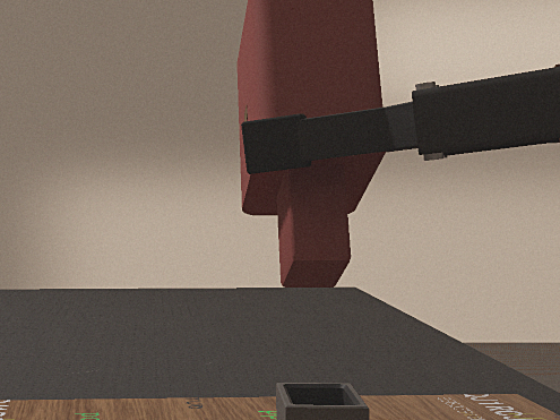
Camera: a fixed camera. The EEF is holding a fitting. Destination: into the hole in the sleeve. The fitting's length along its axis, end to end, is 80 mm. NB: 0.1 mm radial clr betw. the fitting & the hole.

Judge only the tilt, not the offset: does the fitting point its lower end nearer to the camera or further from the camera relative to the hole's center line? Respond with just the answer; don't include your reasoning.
Nearer
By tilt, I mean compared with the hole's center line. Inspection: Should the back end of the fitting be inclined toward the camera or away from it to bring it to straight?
The back end should be inclined 24° toward the camera.
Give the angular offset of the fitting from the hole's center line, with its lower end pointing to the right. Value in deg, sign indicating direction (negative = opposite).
3
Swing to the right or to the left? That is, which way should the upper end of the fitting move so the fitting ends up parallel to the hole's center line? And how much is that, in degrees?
Right, 3°
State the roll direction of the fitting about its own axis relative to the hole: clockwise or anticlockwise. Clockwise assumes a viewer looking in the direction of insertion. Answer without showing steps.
Anticlockwise
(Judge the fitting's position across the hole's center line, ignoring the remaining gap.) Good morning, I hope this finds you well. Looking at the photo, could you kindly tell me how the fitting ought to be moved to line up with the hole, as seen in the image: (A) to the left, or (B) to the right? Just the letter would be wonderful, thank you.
B
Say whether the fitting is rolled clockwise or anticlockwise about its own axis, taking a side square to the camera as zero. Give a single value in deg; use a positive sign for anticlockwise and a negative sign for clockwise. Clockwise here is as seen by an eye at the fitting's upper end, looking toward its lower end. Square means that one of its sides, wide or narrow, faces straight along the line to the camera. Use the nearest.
10
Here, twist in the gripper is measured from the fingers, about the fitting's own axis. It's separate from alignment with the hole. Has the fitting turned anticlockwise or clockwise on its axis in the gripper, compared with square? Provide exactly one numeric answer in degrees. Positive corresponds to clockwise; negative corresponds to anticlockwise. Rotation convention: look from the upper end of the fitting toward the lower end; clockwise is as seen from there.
-22
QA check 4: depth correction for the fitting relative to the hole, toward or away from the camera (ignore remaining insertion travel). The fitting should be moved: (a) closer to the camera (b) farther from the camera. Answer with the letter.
a
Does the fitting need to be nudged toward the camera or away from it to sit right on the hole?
Toward it
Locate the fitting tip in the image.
(314, 274)
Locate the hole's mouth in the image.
(319, 393)
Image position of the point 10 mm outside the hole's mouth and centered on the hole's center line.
(319, 357)
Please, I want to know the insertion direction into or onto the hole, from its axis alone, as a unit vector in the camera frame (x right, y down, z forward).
[0.01, 1.00, 0.04]
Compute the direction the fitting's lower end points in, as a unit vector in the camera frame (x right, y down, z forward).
[-0.02, 0.93, -0.37]
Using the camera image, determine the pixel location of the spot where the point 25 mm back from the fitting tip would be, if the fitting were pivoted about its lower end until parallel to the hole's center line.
(314, 185)
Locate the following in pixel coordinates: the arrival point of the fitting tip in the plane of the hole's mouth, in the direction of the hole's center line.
(315, 389)
